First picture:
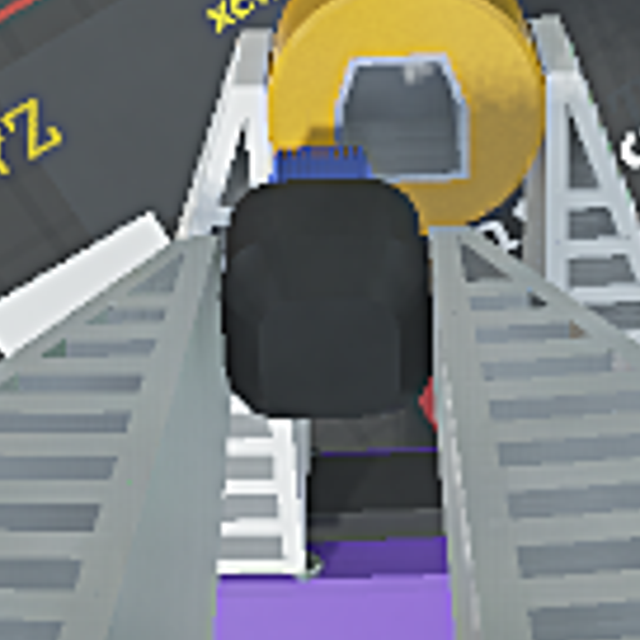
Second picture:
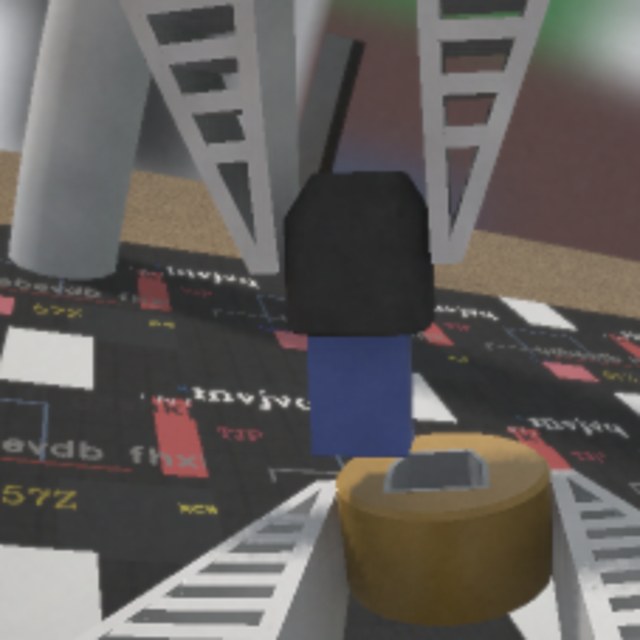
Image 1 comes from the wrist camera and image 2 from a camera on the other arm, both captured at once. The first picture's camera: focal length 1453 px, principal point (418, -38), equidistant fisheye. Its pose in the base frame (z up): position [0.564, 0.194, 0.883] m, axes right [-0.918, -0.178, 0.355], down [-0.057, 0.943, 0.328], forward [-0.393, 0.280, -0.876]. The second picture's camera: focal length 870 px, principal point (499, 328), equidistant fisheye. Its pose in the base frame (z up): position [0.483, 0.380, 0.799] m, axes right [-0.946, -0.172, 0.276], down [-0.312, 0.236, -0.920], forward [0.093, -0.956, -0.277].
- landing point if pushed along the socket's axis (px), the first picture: (322, 175)

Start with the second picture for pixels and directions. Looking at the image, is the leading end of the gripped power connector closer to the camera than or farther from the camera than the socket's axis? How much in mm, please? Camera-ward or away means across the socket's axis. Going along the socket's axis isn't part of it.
closer, 5.8 mm

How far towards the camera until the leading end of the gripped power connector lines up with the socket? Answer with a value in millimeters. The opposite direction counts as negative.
-5.8
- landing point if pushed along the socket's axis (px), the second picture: (371, 489)
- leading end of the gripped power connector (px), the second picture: (367, 443)
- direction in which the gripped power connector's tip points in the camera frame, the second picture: [0.00, 0.99, 0.15]
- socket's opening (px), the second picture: (437, 469)
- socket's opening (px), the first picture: (400, 120)
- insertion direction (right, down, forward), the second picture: [0.04, 0.97, 0.23]

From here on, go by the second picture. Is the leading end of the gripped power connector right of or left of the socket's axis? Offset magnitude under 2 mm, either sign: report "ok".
left

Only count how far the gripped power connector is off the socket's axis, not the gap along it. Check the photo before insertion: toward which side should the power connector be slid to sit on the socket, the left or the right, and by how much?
The right, 10.1 mm

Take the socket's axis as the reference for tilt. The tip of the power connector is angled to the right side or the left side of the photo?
It is angled to the left side.

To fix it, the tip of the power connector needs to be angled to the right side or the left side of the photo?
It needs to be angled to the right side.

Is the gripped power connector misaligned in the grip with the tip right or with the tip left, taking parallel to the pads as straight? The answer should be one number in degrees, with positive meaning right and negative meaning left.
-2
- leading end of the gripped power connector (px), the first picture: (321, 202)

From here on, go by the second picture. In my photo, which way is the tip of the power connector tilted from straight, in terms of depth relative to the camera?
Toward the camera

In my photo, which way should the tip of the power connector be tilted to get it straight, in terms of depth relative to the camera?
Away from the camera
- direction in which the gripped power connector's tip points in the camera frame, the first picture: [-0.08, -0.21, 0.97]
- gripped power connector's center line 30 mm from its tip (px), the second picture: (361, 234)
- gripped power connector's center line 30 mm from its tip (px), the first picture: (327, 318)
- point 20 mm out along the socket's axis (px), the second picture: (429, 344)
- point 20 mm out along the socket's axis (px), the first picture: (406, 195)
